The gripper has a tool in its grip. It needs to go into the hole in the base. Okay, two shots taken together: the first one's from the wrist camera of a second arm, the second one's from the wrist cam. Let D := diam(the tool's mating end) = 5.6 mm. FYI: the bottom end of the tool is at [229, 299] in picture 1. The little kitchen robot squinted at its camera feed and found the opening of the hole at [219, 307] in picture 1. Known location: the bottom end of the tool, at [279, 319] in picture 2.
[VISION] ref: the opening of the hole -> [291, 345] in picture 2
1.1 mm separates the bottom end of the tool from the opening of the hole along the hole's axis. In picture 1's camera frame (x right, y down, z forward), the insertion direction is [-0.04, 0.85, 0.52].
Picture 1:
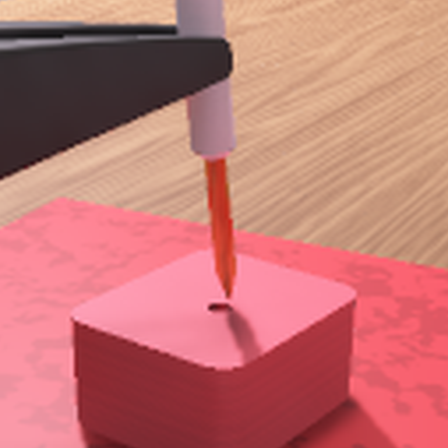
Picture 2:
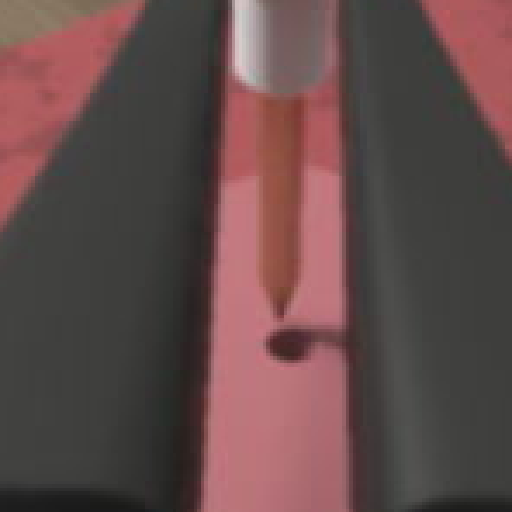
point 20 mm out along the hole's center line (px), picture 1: [220, 235]
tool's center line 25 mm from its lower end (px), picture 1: [220, 211]
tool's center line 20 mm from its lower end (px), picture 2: [281, 204]
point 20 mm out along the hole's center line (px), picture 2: [293, 216]
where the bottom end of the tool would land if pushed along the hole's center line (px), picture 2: [278, 326]
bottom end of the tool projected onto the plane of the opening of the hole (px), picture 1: [229, 303]
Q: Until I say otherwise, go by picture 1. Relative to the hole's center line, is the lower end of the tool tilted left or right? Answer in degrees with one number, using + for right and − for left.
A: +6.1
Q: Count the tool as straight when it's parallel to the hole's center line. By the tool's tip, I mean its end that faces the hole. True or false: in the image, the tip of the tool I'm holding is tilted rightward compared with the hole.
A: True
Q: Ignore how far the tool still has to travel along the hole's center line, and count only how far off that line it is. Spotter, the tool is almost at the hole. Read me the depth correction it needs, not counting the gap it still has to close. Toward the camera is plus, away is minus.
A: +2.9 mm
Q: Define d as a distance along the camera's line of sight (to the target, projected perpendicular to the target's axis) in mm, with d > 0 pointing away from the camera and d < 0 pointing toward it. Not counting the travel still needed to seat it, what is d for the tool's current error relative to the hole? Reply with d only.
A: 2.9
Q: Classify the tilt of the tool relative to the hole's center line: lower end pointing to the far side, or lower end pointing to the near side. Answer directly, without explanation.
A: far side
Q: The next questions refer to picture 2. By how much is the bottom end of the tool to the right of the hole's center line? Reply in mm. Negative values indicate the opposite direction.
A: -1.6
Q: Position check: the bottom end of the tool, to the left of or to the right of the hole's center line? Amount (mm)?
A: left, 1.6 mm
